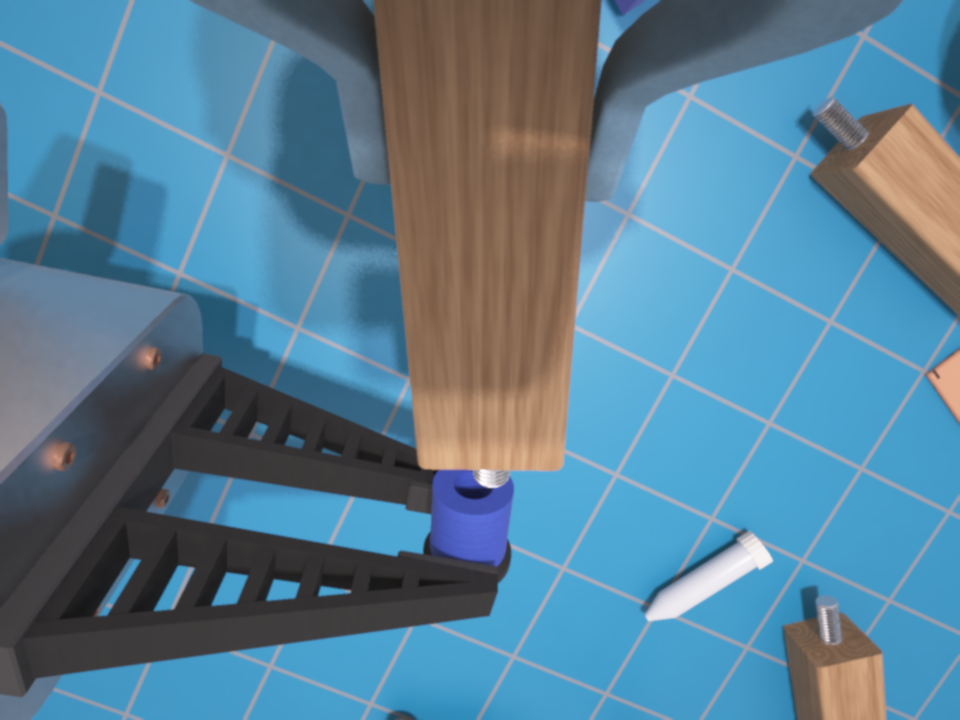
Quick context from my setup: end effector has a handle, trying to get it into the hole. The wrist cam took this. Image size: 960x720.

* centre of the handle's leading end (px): x=491, y=473
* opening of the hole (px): x=473, y=485
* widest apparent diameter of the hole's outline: 40 px
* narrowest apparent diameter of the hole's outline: 27 px
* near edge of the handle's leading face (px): x=490, y=488
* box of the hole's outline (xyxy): [453, 471, 493, 499]
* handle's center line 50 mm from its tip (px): x=490, y=274
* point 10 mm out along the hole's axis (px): x=476, y=449
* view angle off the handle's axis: 39 degrees
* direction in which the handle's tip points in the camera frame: [0.02, 0.75, 0.66]
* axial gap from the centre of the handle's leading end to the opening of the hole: 4.8 mm
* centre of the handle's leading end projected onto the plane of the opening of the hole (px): x=489, y=490
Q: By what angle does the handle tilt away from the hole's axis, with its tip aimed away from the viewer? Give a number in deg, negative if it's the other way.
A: 10
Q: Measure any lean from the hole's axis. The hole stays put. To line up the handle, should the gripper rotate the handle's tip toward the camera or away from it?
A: Rotate the tip 10° toward the camera.
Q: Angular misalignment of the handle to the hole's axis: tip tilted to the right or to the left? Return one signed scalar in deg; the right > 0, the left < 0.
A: 4
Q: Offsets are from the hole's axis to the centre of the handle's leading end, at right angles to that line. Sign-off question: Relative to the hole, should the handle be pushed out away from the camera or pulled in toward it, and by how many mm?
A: Out away from the camera, 1.0 mm
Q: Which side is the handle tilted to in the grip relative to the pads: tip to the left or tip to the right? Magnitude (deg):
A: right, 5 degrees
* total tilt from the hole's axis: 11 degrees
